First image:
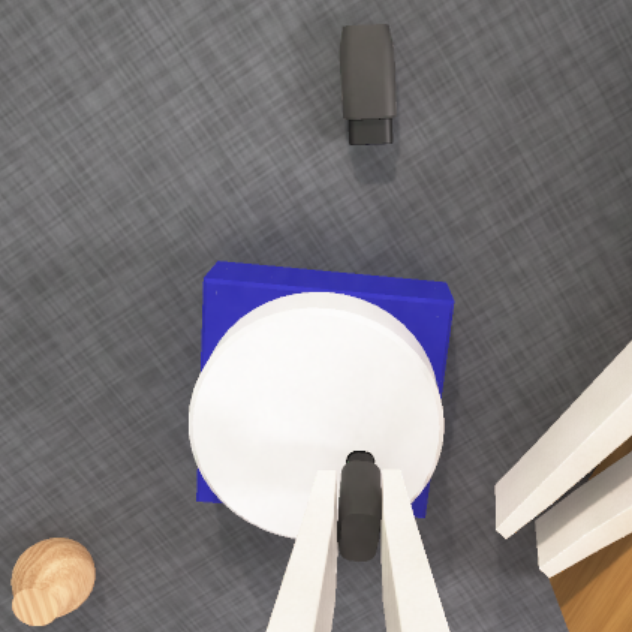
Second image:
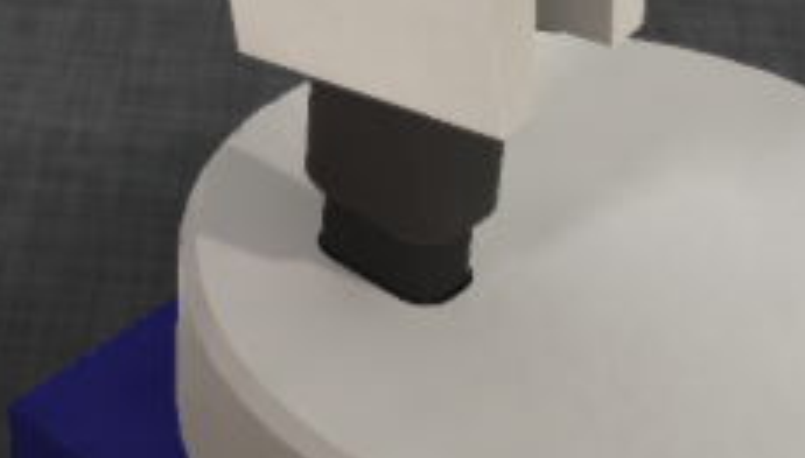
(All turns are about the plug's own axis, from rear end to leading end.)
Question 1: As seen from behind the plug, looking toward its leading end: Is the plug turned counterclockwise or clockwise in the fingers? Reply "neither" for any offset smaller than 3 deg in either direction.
Clockwise
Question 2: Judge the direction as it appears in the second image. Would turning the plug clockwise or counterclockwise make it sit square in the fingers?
Counterclockwise
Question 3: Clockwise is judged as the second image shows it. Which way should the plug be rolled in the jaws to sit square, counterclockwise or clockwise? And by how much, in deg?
Counterclockwise, 5 deg
